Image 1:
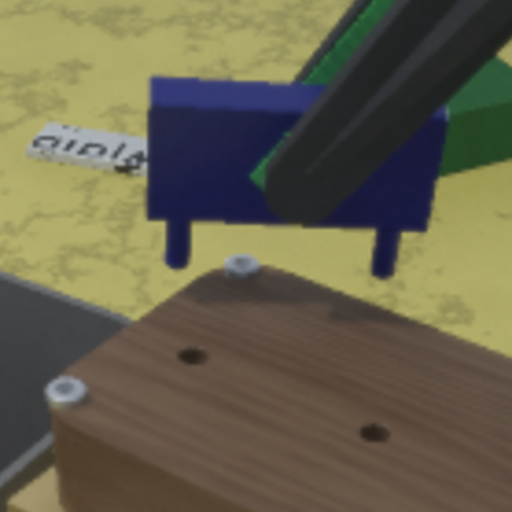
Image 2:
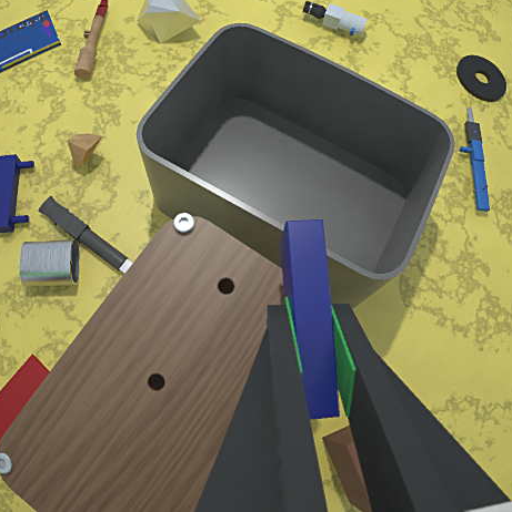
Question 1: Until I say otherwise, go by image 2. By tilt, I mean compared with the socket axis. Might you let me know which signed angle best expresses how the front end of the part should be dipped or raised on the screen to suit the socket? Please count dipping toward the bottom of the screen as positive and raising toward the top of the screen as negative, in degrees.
+3°
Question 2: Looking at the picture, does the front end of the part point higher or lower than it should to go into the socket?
higher
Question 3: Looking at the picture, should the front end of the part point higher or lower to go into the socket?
lower
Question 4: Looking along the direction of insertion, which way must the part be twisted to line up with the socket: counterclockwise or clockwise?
clockwise
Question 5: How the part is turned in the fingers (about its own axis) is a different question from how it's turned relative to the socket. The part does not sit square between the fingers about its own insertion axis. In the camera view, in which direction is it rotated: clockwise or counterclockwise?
Counterclockwise
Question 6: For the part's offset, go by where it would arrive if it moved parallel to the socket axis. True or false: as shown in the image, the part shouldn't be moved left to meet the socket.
False
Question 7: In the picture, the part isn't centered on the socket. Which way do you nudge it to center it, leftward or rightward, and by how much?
Leftward, 31.6 mm
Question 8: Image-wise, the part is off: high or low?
High
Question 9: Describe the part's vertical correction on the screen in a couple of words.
Move it down
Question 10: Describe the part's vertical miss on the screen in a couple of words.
Too far up
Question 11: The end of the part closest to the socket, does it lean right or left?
It leans right.
